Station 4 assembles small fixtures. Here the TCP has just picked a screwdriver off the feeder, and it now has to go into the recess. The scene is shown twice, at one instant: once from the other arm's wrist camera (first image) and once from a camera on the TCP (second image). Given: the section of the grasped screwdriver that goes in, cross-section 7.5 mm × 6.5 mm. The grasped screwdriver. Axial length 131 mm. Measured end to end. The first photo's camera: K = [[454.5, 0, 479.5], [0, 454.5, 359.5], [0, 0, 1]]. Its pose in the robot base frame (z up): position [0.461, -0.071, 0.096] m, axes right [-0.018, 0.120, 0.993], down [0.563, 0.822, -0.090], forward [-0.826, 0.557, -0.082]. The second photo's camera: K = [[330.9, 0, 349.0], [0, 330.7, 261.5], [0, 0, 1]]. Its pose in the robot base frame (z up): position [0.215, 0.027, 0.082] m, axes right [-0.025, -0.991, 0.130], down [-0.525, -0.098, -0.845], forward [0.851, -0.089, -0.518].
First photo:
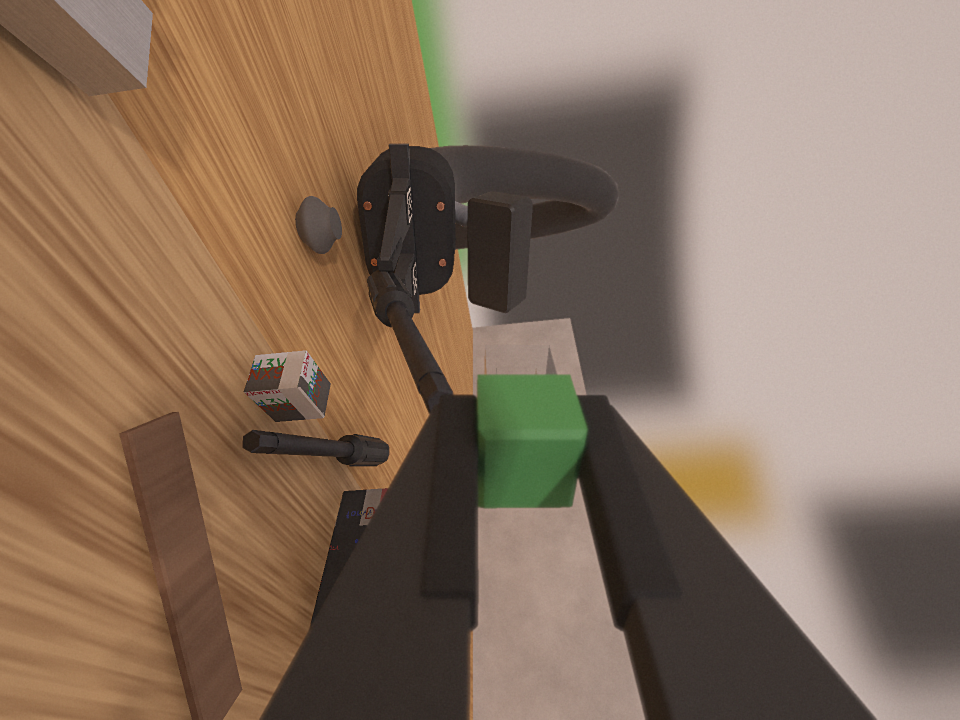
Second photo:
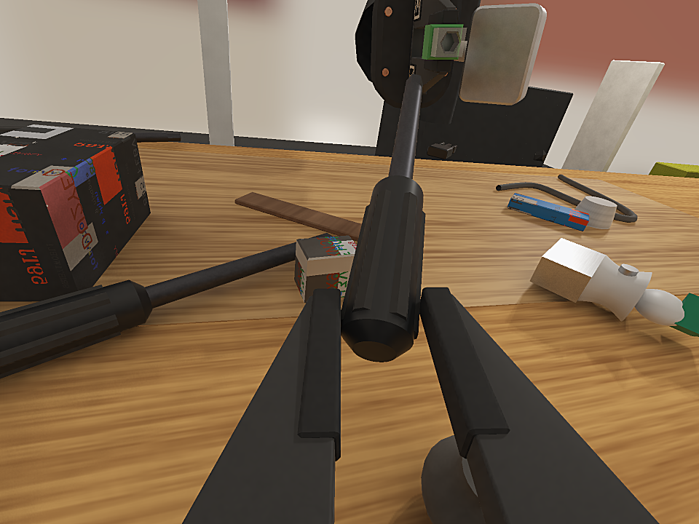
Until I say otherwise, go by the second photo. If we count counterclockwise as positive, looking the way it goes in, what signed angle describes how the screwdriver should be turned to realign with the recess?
9°
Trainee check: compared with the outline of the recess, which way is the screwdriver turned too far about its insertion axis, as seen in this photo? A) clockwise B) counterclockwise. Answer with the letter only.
A
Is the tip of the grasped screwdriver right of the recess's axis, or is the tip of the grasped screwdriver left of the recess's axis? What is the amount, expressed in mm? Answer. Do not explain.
left, 17.3 mm
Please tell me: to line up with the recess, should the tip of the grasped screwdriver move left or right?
right
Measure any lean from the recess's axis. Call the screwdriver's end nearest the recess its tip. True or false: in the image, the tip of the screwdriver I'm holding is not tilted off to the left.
True
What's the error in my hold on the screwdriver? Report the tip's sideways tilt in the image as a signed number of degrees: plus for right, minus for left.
12°
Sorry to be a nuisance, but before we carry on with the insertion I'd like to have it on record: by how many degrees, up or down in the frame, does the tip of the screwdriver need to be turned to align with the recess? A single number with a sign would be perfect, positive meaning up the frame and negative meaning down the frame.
-16°
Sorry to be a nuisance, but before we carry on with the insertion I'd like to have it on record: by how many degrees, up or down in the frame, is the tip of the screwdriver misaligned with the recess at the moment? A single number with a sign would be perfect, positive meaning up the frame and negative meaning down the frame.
+16°
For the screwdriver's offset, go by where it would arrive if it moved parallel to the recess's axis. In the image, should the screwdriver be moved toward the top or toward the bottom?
Top
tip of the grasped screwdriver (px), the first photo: [441, 403]
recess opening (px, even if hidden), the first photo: [515, 373]
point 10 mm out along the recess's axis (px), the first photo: [510, 344]
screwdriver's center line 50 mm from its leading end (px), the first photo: [408, 335]
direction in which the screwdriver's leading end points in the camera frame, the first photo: [0.29, 0.36, -0.89]
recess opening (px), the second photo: [450, 42]
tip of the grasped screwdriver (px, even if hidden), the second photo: [414, 82]
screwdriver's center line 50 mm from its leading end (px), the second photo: [406, 139]
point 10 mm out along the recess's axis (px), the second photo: [457, 42]
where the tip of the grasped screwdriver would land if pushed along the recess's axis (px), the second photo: [409, 79]
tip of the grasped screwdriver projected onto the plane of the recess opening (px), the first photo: [438, 443]
